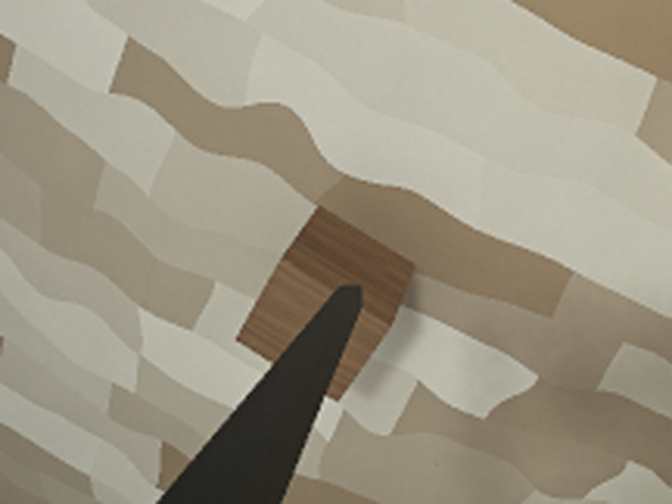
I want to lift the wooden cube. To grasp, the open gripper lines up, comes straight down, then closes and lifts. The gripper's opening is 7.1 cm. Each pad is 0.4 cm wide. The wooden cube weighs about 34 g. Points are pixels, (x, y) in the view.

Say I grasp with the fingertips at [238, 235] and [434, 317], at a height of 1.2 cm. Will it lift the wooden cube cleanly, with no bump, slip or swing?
Yes
